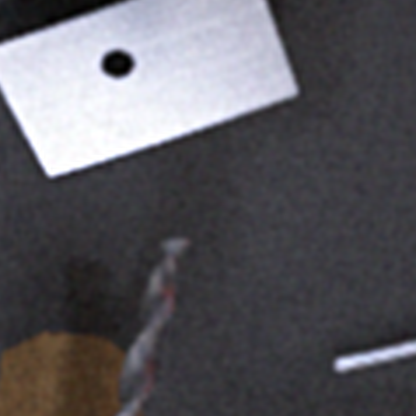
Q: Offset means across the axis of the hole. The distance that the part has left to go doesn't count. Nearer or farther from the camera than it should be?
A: farther

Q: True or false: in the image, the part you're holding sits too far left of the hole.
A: False

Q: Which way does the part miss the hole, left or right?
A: right

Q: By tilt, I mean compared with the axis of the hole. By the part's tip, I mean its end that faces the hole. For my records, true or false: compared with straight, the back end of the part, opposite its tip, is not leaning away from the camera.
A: False

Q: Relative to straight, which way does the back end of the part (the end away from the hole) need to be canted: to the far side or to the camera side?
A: Camera side

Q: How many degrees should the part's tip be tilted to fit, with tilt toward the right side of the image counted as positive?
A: -14°

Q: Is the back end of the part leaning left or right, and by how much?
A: Left, 14°
